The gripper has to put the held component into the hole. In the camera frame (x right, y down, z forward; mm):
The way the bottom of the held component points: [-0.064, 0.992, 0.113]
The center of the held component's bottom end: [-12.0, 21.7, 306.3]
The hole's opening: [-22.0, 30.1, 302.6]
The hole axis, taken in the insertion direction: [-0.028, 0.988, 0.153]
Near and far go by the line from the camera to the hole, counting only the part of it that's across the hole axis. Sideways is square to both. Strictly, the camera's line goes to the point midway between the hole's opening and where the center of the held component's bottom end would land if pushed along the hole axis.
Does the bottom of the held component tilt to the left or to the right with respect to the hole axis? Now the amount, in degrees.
2° left

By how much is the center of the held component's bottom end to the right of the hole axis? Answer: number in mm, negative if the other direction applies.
10.1

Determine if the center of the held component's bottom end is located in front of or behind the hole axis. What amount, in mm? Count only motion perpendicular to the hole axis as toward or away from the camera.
4.4 mm behind

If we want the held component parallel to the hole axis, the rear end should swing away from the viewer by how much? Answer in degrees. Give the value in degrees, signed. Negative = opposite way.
-2
